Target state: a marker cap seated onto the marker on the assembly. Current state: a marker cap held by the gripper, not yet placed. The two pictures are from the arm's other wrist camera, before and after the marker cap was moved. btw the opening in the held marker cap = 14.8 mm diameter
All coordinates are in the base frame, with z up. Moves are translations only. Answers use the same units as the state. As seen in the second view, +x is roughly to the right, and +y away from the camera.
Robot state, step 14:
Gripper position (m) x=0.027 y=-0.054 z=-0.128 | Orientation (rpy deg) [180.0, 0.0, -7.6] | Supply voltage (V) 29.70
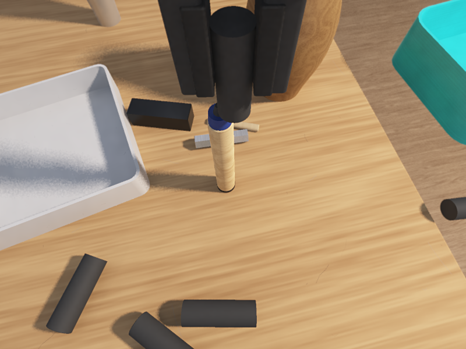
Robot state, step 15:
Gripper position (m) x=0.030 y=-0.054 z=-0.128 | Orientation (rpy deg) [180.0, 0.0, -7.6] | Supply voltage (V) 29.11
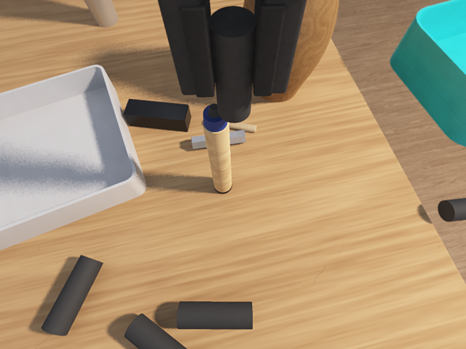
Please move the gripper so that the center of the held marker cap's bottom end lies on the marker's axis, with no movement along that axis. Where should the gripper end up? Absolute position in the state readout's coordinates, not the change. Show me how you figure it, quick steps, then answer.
Now at x=0.030 y=-0.054 z=-0.128
Move by x=-0.011 y=0.004 z=0.000
x: 0.030 - 0.011 = 0.019
y: -0.054 + 0.004 = -0.050
z: -0.128 + 0.000 = -0.128
=> x=0.019 y=-0.050 z=-0.128

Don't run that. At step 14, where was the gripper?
x=0.027 y=-0.054 z=-0.128
